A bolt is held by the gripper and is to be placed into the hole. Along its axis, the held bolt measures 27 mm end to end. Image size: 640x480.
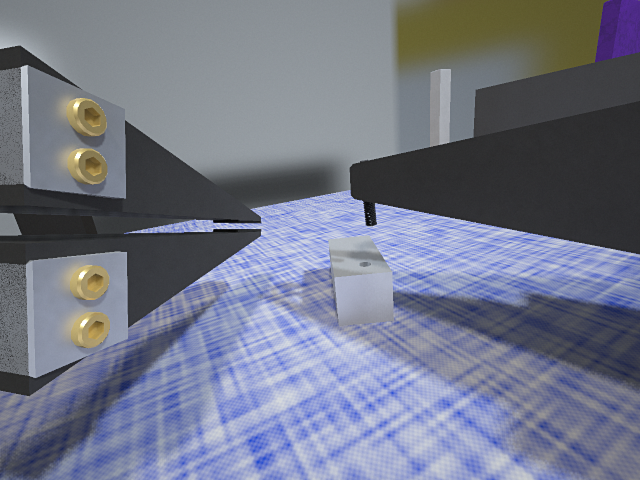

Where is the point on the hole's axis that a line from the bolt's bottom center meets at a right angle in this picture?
(362, 224)
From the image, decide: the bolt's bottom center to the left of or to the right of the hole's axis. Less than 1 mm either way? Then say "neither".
right
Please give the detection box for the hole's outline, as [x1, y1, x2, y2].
[358, 262, 371, 266]
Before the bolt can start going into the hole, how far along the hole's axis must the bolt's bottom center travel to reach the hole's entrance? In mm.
19.0 mm
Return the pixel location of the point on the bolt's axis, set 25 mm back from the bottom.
(365, 166)
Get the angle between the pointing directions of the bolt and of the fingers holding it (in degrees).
90 degrees
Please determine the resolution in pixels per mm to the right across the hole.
2.2
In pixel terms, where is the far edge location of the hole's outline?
(364, 262)
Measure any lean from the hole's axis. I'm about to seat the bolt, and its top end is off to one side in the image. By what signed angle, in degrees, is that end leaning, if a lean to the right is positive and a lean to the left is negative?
-3°
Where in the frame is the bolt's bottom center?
(371, 224)
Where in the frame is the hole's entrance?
(364, 264)
